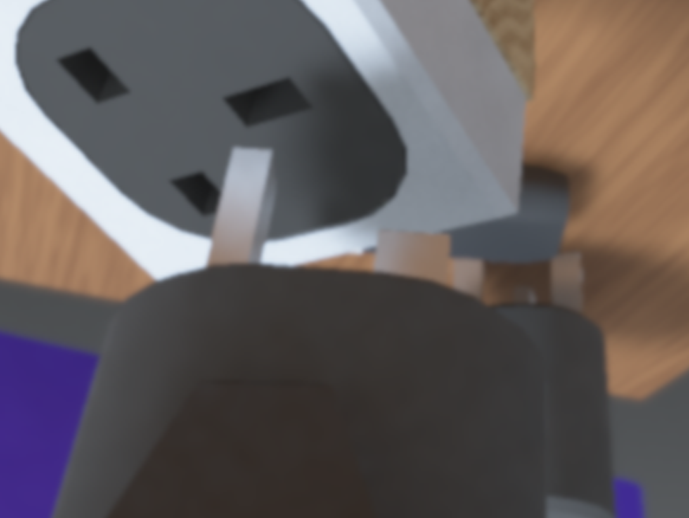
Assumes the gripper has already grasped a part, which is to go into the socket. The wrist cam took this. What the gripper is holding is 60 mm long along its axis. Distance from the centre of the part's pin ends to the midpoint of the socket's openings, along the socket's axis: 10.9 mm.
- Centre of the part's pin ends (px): (348, 235)
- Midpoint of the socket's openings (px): (214, 118)
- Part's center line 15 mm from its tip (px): (331, 349)
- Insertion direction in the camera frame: [0.13, -0.74, 0.66]
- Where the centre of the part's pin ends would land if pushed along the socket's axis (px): (362, 164)
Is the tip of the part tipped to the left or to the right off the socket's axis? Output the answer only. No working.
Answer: Left
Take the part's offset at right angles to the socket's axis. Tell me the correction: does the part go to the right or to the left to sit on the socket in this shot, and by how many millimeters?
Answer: To the left, 18.2 millimeters
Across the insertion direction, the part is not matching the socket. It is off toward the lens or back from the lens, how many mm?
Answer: Back from the lens, 1.1 mm.
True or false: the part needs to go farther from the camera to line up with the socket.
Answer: False
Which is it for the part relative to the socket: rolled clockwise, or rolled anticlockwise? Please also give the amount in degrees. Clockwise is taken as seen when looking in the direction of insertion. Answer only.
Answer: Clockwise, 28 degrees
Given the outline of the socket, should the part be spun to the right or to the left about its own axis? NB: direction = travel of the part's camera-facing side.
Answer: Left
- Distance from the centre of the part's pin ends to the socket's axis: 18.2 mm
